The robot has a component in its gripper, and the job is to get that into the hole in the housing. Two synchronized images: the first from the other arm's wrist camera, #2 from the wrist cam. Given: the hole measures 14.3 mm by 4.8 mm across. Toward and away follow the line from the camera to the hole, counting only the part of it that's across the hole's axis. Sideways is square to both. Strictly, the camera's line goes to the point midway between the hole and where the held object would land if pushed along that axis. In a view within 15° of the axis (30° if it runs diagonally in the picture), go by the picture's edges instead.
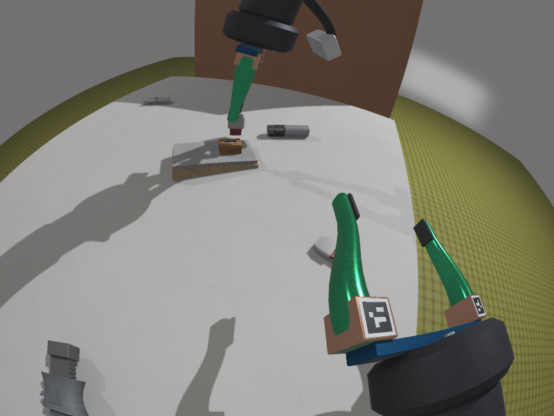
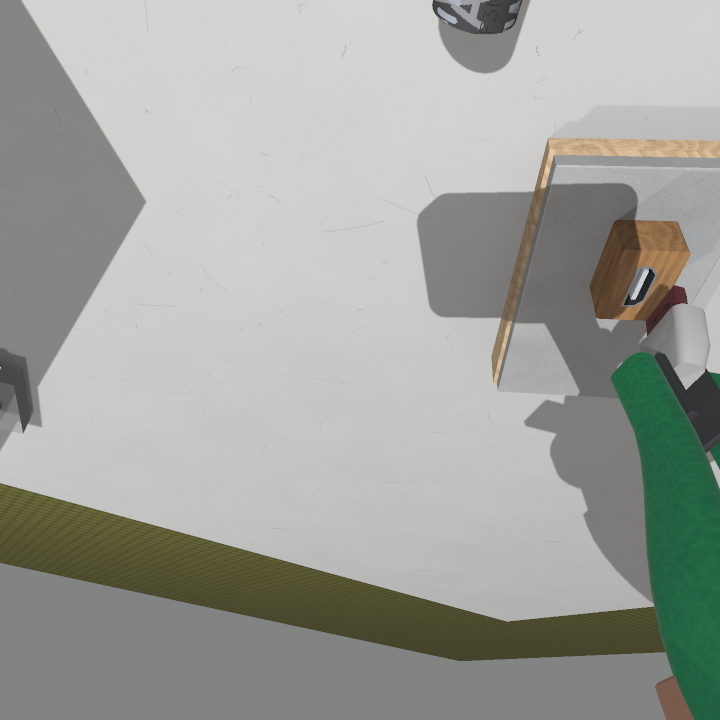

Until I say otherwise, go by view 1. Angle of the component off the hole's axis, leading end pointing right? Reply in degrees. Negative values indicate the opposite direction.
2

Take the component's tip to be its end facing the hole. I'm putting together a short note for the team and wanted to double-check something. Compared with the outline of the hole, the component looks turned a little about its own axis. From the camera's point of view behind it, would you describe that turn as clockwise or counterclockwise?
Clockwise

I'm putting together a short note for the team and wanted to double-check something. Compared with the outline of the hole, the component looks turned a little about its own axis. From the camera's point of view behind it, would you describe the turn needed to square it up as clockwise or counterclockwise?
Counterclockwise

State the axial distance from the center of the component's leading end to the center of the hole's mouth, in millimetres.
11

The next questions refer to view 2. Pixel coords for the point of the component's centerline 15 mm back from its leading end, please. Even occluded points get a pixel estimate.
(672, 346)

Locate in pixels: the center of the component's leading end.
(667, 304)

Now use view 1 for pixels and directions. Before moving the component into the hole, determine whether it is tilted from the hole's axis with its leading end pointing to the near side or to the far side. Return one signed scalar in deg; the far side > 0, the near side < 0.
-8

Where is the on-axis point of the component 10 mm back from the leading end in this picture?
(235, 127)

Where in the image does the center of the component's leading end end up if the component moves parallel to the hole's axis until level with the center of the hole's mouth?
(234, 143)

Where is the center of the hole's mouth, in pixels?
(230, 141)

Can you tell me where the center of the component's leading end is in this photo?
(235, 134)

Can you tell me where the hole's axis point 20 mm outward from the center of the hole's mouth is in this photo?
(231, 127)

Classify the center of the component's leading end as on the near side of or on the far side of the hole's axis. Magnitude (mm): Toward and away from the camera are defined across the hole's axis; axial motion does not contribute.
2 mm to the near side

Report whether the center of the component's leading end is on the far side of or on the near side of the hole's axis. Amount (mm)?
2 mm to the near side

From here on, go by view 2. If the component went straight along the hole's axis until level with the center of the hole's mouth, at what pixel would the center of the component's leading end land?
(657, 275)

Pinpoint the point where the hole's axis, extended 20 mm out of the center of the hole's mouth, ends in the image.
(656, 340)

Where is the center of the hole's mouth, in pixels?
(640, 287)

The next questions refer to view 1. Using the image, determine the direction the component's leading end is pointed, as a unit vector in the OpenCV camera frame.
[-0.13, 0.80, 0.58]

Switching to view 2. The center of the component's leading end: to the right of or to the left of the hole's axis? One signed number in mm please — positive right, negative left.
5

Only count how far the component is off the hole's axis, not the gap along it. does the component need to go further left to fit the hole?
yes
